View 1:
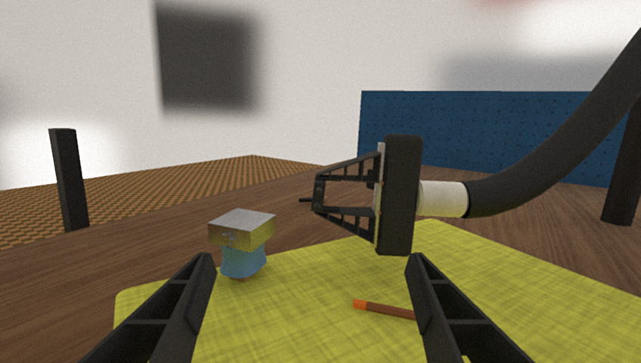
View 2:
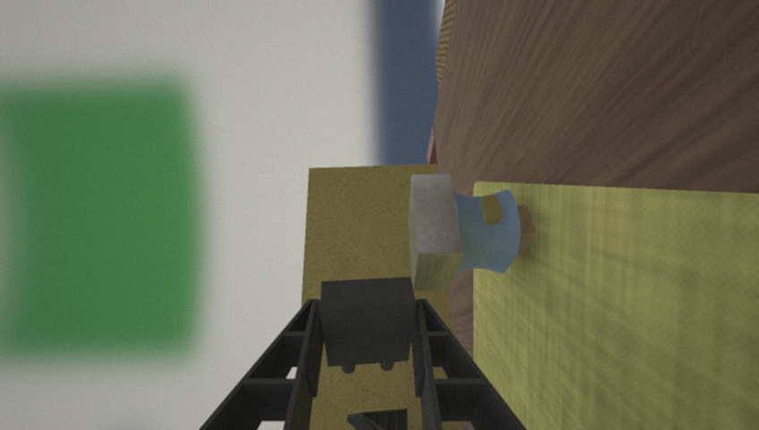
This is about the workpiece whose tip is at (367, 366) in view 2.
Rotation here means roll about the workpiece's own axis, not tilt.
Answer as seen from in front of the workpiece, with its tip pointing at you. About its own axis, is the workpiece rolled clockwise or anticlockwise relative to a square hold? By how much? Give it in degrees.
clockwise, 4.7°

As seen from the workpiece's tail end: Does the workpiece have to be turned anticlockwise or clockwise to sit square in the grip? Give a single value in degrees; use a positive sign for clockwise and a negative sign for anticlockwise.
4.7

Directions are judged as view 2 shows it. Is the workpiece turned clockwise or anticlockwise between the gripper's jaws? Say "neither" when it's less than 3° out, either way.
anticlockwise

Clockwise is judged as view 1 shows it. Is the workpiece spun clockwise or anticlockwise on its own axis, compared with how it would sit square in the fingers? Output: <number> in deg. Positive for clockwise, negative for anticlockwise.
4.7
